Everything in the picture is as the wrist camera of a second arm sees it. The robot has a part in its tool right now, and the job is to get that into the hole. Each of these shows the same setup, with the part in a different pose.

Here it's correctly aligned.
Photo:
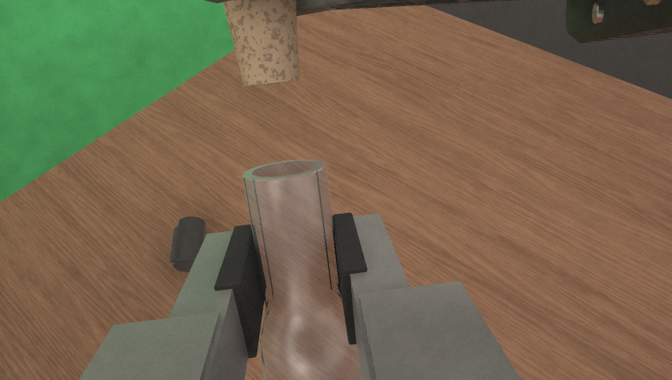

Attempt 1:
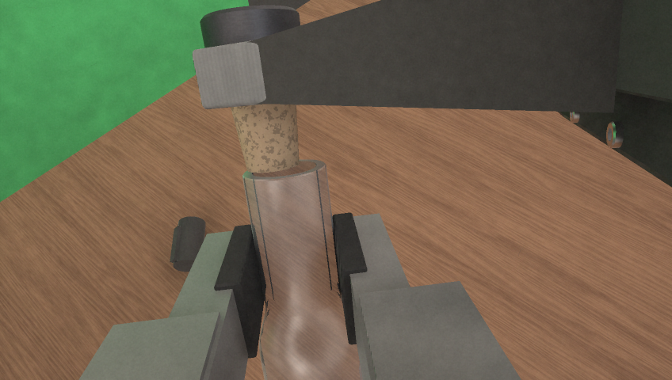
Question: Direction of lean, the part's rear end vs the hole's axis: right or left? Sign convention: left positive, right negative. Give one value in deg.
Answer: 0.0
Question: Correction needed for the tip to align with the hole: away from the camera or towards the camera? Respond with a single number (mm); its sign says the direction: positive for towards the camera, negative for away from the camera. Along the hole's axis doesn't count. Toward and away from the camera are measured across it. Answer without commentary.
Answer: +1.8
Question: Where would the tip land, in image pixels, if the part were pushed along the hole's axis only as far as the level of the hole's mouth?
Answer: x=273, y=168

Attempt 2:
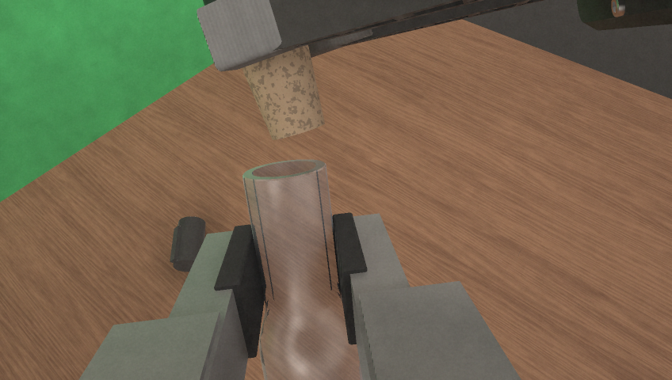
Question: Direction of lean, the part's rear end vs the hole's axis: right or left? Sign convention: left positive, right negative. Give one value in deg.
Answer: +10.0
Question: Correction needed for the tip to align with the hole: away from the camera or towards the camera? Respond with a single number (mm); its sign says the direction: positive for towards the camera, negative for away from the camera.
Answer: -3.2
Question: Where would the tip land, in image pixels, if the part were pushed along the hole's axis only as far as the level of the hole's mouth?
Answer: x=303, y=168

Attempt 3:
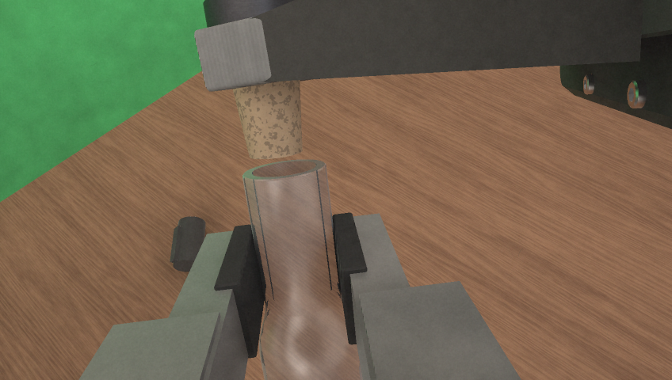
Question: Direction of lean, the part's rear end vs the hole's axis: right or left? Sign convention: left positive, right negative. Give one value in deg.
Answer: -0.6
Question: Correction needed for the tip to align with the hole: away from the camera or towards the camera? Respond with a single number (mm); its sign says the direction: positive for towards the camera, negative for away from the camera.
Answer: +0.7
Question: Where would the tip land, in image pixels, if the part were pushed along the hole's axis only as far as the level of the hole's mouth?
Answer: x=278, y=168

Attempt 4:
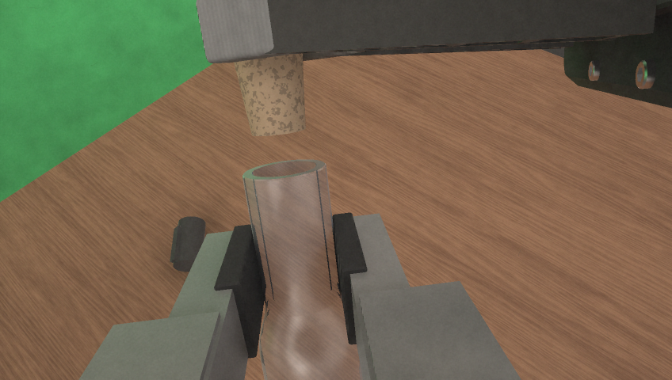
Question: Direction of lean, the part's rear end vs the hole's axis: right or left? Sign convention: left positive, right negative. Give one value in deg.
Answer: -0.1
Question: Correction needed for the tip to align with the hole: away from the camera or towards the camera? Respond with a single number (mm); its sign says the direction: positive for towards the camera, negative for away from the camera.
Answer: 0.0
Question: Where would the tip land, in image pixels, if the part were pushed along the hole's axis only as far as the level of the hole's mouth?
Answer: x=284, y=168

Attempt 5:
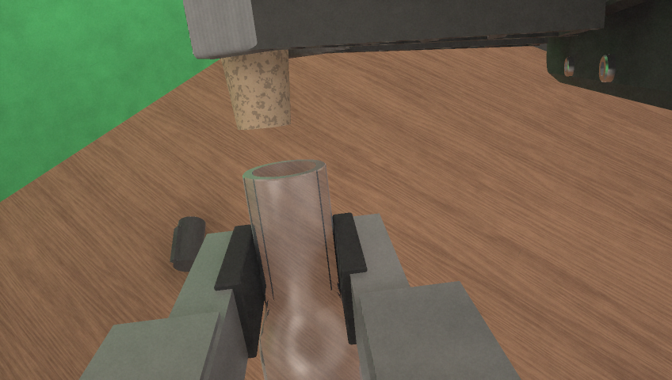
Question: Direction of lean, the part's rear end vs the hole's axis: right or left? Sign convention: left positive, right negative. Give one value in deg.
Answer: -1.2
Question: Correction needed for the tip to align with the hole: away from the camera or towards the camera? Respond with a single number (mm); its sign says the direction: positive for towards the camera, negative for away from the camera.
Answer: +3.3
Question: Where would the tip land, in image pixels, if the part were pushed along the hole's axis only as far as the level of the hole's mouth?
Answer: x=271, y=168

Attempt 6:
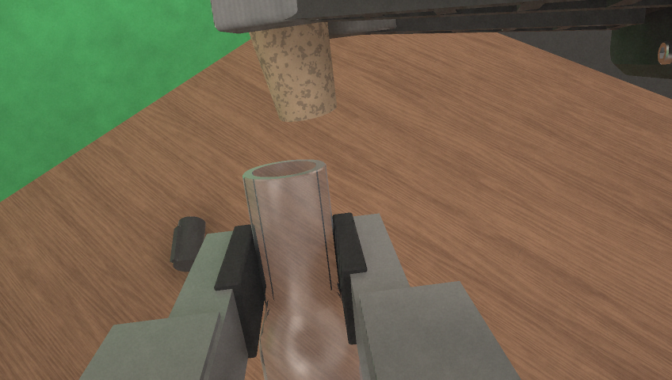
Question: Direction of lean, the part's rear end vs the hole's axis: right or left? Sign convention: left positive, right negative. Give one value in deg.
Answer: +6.2
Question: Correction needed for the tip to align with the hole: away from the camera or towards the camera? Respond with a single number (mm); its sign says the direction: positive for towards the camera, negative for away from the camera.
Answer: -9.6
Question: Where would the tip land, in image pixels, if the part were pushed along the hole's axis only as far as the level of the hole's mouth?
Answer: x=315, y=171
